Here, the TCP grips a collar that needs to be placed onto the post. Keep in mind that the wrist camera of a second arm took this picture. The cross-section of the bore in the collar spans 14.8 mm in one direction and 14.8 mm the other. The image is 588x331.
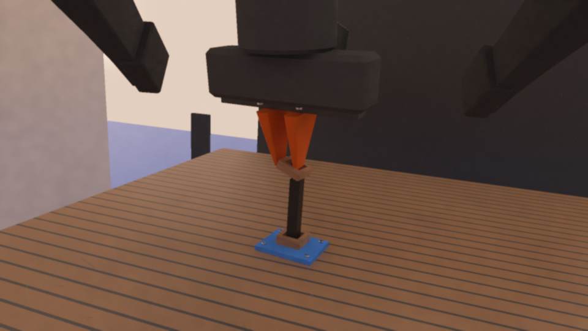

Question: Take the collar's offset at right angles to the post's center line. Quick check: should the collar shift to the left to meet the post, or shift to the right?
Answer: It should shift to the right.

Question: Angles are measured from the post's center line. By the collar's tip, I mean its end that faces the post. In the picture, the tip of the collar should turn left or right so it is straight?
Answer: right

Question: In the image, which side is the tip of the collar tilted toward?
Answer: Left

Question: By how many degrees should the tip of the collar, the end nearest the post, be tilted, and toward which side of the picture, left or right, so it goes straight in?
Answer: 18° to the right

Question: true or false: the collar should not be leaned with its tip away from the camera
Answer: true

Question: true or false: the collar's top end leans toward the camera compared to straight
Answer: true
